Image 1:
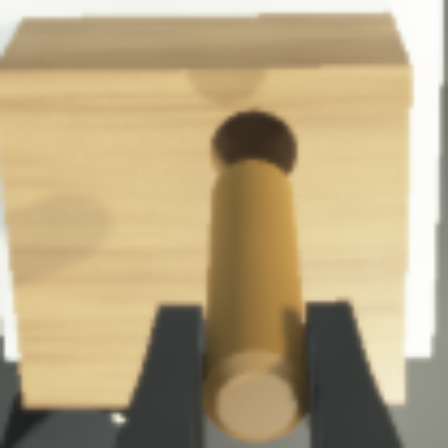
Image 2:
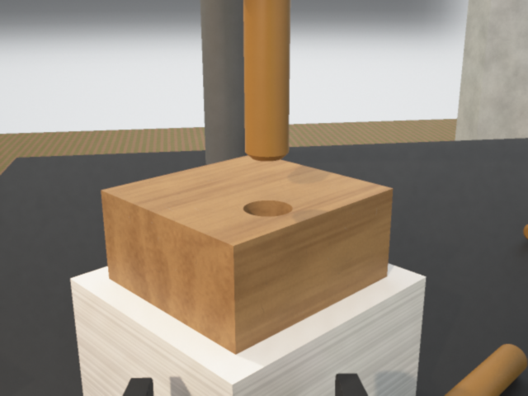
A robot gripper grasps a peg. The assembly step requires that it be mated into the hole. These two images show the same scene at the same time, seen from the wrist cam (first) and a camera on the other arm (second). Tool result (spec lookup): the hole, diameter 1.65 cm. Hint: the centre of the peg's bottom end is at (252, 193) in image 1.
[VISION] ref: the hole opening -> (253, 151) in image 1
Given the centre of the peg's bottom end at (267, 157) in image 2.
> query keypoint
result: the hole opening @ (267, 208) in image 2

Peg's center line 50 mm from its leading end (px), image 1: (255, 335)
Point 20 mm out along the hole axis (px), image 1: (254, 195)
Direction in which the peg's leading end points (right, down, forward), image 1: [-0.04, -0.22, 0.98]
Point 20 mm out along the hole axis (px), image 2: (267, 149)
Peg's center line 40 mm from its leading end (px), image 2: (267, 30)
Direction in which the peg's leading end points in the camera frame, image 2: [0.00, 0.95, 0.32]
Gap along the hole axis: 17.2 mm
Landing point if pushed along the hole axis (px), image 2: (267, 207)
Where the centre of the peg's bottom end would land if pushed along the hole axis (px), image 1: (251, 155)
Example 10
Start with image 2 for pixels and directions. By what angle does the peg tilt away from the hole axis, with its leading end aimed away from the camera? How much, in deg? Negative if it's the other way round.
0
